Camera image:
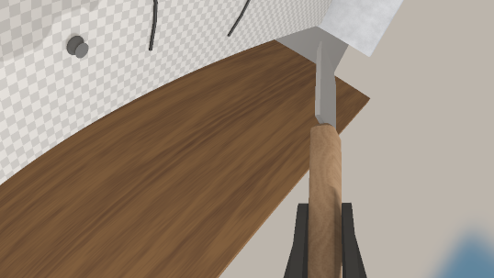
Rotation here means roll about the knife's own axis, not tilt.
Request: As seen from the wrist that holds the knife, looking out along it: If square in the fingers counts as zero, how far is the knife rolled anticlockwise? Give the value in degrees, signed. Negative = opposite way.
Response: +14
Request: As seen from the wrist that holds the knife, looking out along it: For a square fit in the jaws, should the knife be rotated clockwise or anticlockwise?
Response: clockwise
